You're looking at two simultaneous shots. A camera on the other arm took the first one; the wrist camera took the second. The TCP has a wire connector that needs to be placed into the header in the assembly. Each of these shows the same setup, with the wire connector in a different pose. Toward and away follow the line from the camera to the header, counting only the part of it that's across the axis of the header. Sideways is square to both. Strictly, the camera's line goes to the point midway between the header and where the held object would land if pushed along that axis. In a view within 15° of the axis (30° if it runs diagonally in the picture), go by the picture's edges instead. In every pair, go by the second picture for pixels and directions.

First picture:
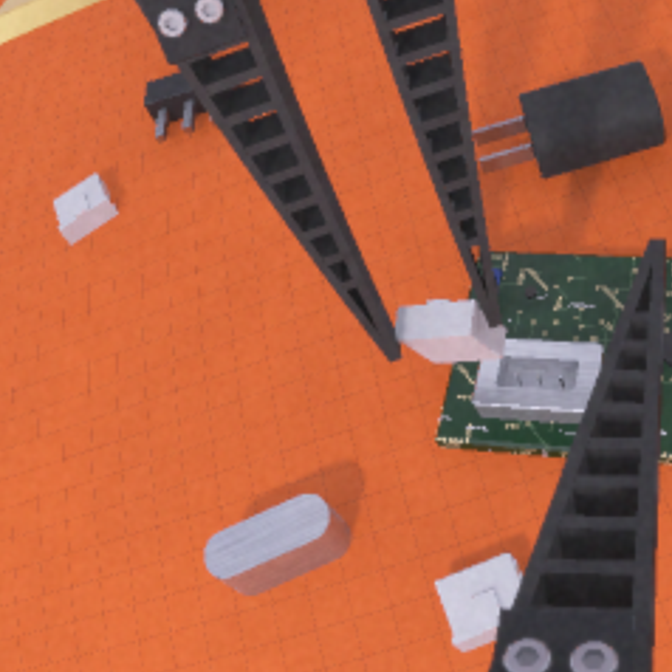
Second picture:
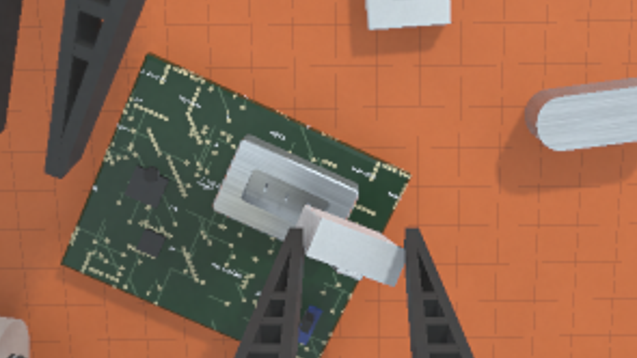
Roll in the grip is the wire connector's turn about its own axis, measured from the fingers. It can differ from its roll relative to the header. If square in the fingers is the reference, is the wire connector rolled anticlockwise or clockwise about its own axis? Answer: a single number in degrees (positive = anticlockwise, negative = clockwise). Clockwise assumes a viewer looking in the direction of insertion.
-24
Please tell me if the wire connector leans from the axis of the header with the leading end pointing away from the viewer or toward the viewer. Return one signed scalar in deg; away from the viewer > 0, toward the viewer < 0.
6
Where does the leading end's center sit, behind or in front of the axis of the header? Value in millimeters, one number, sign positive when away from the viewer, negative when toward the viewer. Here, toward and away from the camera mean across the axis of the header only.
1.6
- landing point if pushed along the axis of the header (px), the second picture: (338, 217)

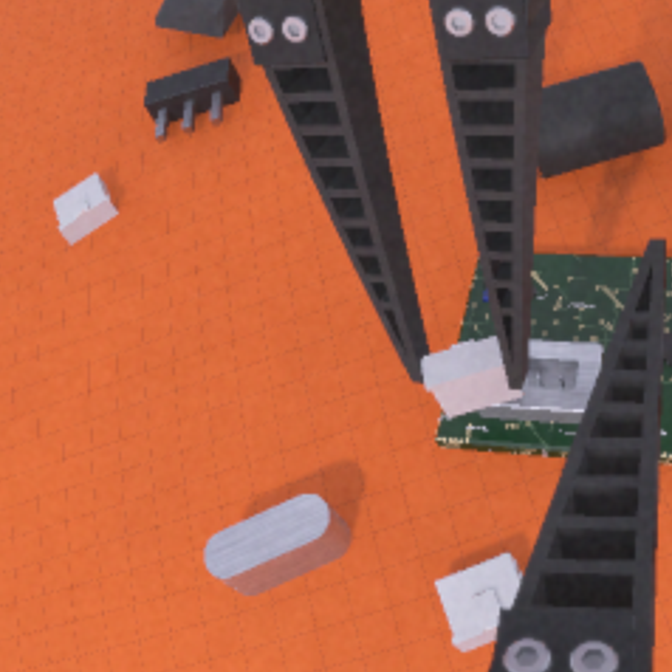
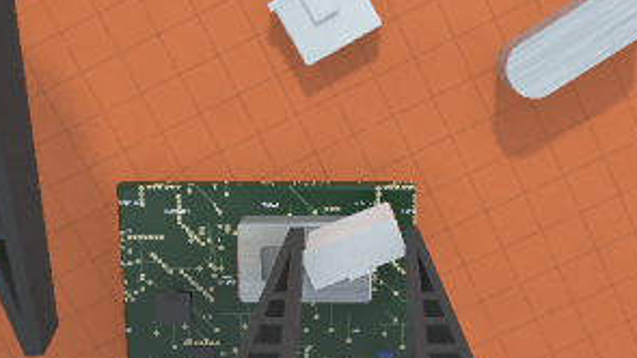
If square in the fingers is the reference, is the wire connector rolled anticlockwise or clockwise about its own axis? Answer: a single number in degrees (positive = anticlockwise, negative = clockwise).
22
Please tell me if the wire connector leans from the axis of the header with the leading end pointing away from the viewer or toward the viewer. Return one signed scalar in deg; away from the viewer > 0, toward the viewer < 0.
-1
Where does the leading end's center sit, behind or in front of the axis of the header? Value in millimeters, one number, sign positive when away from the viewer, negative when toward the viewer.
-10.8
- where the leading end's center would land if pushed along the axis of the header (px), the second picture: (354, 228)

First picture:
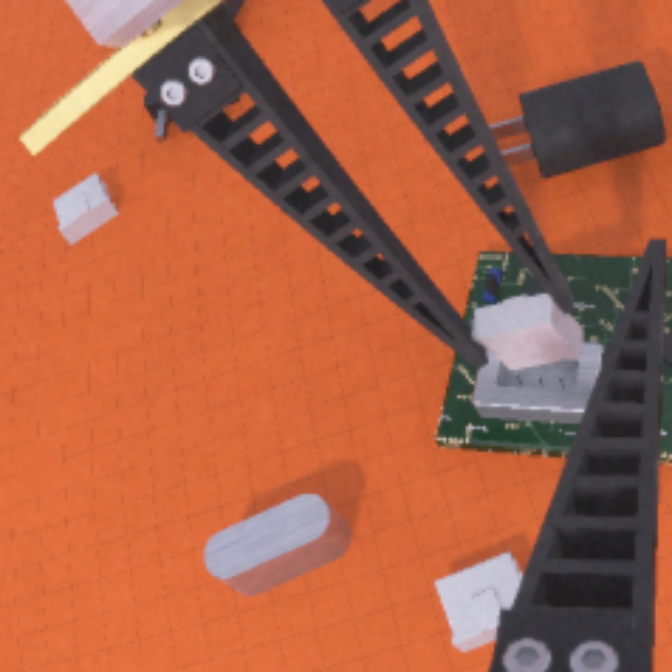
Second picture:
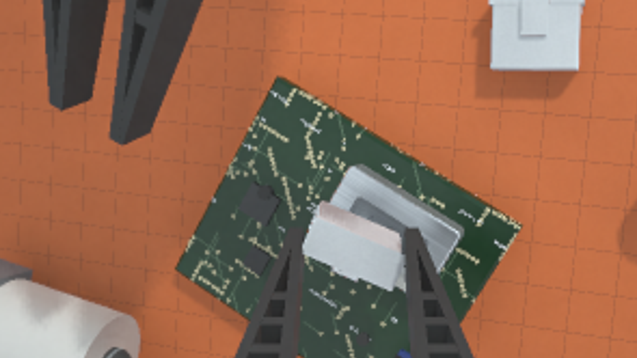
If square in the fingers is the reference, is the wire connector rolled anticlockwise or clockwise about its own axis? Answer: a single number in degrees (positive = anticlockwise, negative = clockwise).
-24
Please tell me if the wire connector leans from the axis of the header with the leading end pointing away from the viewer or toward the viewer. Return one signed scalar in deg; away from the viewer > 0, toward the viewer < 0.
11
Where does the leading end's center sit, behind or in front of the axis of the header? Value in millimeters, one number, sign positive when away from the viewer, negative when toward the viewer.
3.2
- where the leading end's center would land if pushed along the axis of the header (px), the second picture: (367, 225)

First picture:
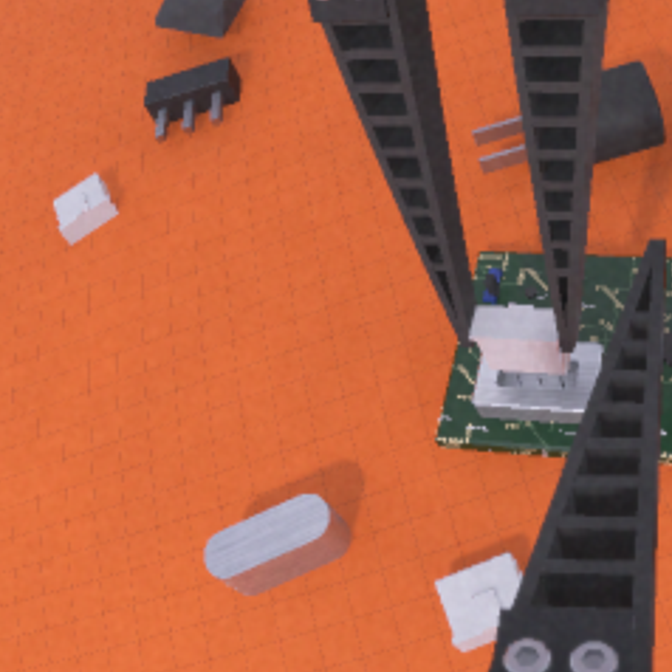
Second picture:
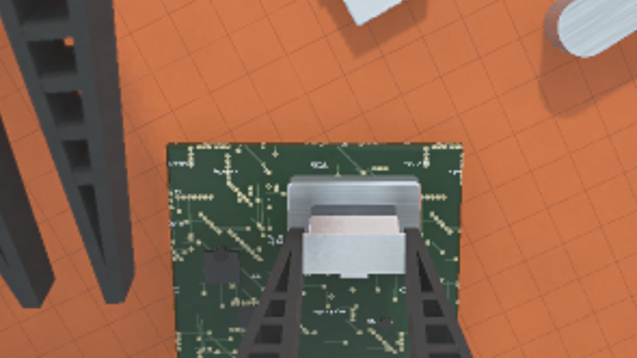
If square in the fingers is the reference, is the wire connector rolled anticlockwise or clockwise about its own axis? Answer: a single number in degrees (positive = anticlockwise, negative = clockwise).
0
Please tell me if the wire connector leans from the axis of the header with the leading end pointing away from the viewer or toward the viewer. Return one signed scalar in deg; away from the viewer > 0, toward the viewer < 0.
0
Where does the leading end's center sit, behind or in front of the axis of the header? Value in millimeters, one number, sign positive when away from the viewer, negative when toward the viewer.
0.0
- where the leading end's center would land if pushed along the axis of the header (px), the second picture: (354, 223)

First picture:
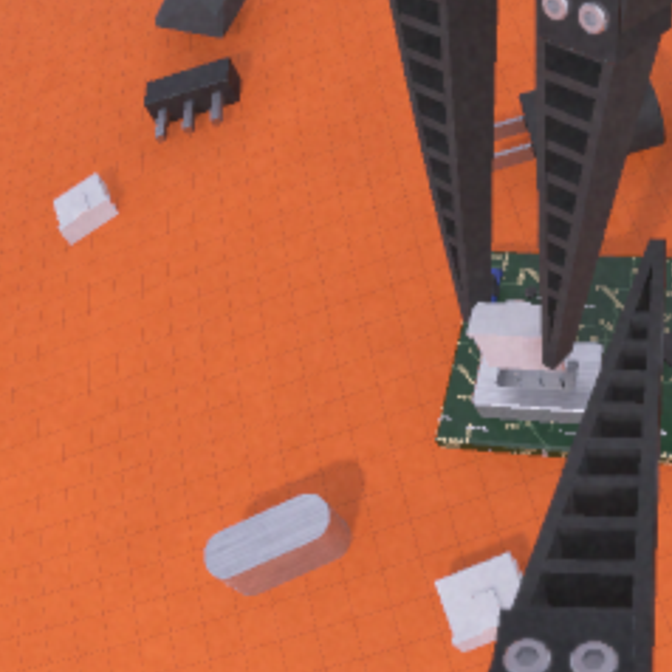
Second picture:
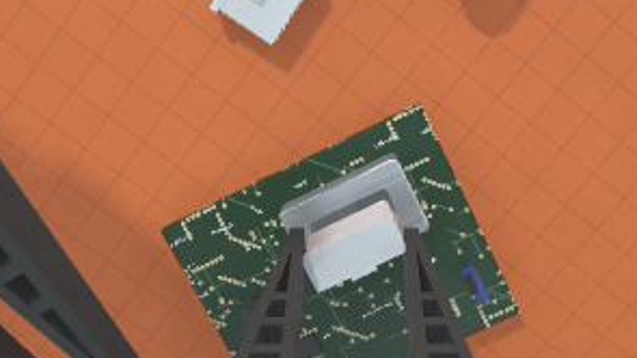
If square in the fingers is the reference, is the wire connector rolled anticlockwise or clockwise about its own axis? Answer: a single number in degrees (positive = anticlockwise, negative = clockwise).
26
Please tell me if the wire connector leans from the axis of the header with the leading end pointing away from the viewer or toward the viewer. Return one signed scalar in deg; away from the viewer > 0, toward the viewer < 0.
0
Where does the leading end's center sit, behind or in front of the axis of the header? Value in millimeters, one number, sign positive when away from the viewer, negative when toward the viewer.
-0.2
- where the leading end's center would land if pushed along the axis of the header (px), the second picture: (354, 221)
